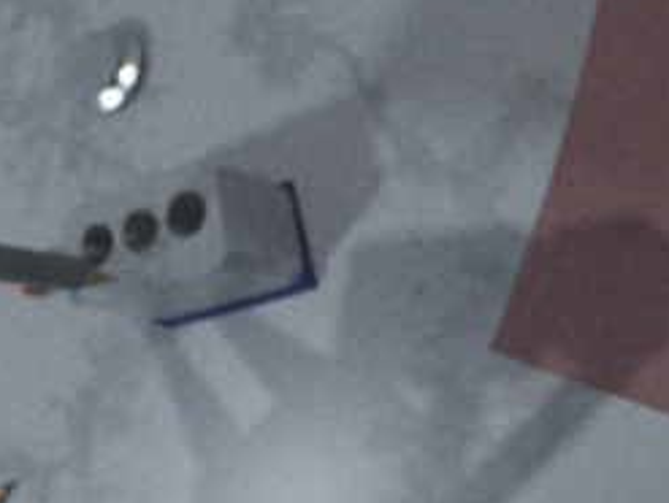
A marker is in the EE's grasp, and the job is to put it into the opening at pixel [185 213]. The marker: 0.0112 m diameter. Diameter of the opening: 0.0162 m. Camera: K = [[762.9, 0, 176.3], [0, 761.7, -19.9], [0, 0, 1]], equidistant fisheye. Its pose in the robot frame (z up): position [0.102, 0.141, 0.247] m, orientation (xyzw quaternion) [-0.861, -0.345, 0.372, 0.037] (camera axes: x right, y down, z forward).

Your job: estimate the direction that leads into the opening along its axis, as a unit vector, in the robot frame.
[0.09, -0.04, -0.99]

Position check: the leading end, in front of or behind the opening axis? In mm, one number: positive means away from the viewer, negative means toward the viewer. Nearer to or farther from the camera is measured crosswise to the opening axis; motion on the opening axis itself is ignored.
18.6

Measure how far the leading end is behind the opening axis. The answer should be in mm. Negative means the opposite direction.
18.6

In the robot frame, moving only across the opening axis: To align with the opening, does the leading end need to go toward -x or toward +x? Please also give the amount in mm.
2.4 mm -x

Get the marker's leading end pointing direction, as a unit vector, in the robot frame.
[0.05, -0.02, -1.00]

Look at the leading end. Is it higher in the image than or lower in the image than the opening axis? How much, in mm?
26.2 mm lower

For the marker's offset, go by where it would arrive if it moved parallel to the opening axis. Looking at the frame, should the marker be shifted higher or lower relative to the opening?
Higher

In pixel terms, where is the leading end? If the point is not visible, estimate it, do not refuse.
(114, 279)

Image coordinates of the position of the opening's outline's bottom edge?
(180, 238)

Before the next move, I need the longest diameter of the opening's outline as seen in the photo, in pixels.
50

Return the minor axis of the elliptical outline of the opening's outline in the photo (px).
39

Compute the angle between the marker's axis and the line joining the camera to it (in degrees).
44

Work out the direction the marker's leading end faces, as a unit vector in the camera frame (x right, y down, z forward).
[0.63, 0.36, 0.69]

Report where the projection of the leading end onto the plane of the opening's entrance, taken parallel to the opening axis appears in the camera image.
(125, 281)

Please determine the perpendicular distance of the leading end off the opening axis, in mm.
32.2

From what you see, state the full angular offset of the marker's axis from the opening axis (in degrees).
3
